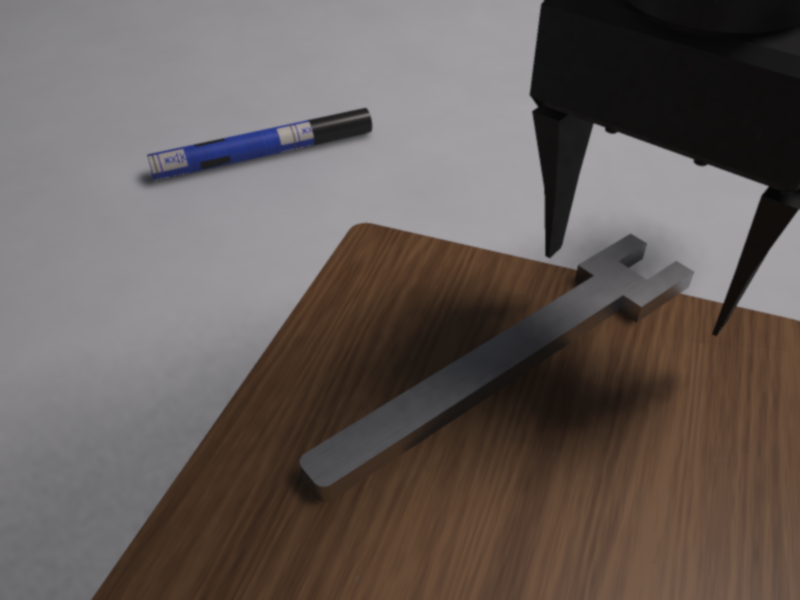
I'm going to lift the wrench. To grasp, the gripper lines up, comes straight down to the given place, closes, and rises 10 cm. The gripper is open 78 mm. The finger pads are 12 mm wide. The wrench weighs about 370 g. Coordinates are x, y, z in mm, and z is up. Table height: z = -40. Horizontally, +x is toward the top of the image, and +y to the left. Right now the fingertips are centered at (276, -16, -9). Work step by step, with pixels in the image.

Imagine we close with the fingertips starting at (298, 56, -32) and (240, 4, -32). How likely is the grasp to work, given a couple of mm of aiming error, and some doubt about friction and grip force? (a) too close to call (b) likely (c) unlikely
Open fingertips: (462, 295) and (592, 386)
Their height above the table: 8 mm
Way in: clear.
The fingers overlap it by 3 mm from their tips.
Width at the pads: 18 mm
Once gripped, the pads press on it head-on.
Weight: about 370 g
Center of mass: (525, 344), 1 mm horizontally from the middle of where it's gripped
The pads can hold that.
Answer: b
